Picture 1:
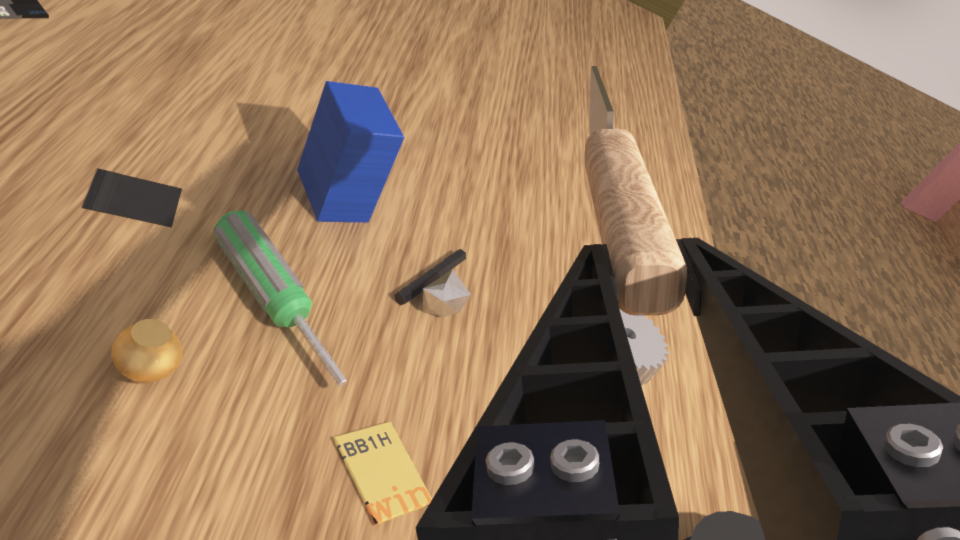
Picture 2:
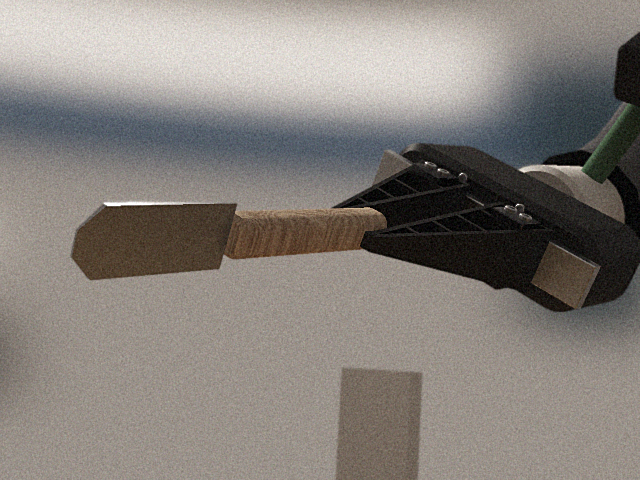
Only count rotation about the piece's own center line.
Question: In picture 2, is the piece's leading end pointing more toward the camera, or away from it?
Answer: Toward
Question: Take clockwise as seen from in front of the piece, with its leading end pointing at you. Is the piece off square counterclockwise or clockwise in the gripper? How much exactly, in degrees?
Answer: 3° counterclockwise
